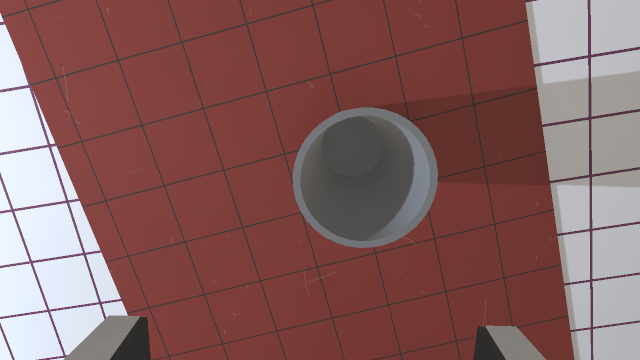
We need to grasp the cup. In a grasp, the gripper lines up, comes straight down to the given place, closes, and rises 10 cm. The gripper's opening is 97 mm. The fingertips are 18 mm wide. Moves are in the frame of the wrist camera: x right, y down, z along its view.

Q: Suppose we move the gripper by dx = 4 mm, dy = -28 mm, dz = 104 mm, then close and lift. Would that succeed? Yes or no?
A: No

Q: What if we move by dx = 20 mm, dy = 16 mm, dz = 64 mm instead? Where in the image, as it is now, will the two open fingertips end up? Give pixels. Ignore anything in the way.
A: (250, 325) and (468, 331)

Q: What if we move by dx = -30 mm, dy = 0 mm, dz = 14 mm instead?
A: (77, 327) and (369, 335)

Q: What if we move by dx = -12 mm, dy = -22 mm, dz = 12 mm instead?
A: (126, 262) and (424, 271)
